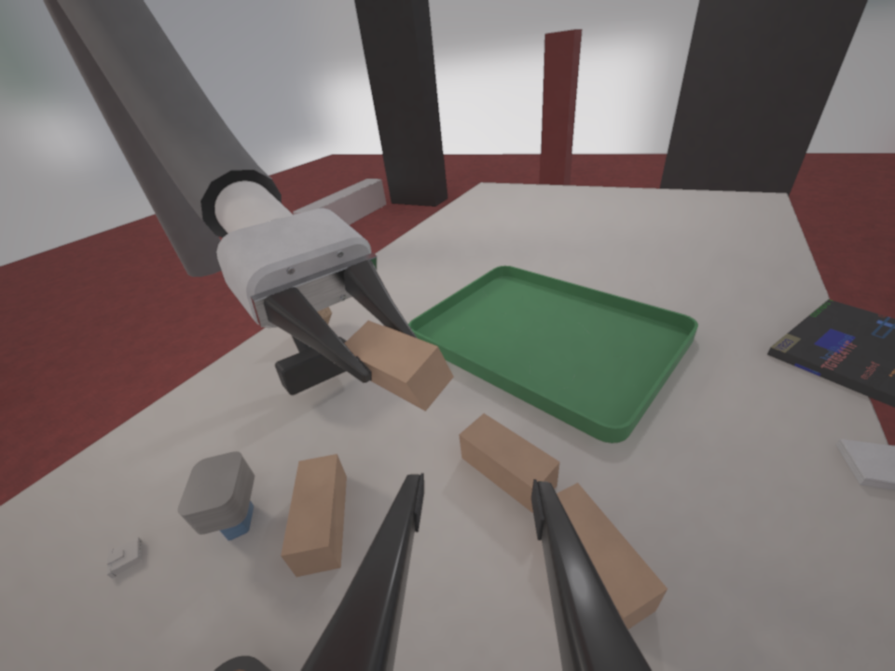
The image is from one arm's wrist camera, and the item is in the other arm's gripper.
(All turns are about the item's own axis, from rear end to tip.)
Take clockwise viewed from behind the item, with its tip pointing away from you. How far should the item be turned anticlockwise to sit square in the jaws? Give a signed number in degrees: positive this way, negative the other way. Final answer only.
18.7
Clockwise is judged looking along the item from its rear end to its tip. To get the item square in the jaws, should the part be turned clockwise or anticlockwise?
anticlockwise
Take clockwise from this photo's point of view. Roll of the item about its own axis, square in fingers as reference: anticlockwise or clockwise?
anticlockwise
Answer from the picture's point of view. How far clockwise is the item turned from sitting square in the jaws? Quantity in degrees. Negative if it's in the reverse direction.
-18.7
